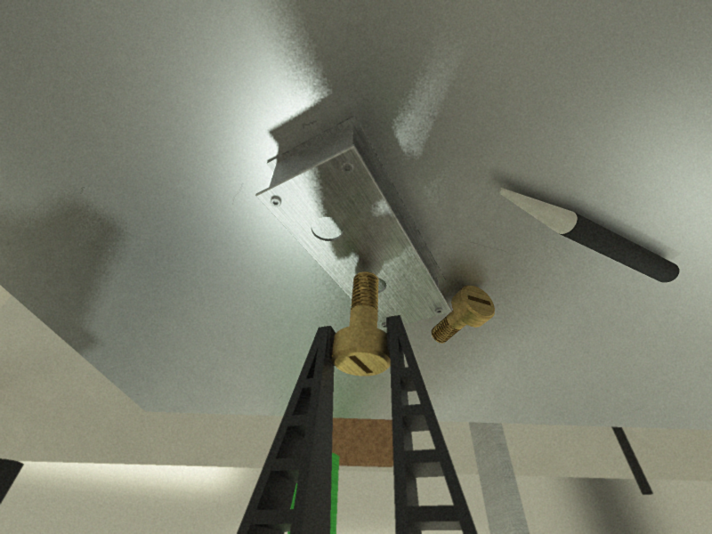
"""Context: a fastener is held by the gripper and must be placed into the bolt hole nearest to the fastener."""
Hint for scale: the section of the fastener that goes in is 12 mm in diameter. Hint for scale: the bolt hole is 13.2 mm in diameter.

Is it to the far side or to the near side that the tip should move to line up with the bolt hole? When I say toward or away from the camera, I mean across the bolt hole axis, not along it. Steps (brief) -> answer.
Tip at (366, 279), bolt hole at (372, 285)
Gap along the axis ≈ 3.5 mm
Pushed straight in, it lands at (366, 273)
Its miss has a component of 12.4 px to the near side
Scale that way ≈ 1.34 px/mm
Offset = 12.4 / 1.34 = 9.3 mm
Answer: far side
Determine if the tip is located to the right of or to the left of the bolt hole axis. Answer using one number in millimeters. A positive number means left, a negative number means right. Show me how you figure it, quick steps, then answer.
Tip at (366, 279), bolt hole at (372, 285)
Gap along the axis ≈ 3.5 mm
Pushed straight in, it lands at (366, 273)
Its miss has a component of 6.7 px left
Scale that way ≈ 2.1 px/mm
Offset = 6.7 / 2.1 = 3.2 mm
Answer: 3.2
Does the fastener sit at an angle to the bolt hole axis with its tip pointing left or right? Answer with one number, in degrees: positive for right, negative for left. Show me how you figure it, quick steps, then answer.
Tip at (366, 279)
30 mm back along its center line: (362, 337)
If it were straight, that would be at (366, 336)
The difference has a component of 3.7 px left
At about 2.48 px/mm, that's 3.7 / 2.48 = 1.5 mm
Its back end leans asin(1.5 / 30) = 3° that way, so its tip points right
Answer: 3
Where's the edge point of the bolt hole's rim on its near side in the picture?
(372, 277)
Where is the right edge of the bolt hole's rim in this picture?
(386, 285)
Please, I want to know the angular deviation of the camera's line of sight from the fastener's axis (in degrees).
51°
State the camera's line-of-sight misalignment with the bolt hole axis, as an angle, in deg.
51°
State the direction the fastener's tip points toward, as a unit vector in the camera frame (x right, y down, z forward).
[0.06, -0.75, 0.65]
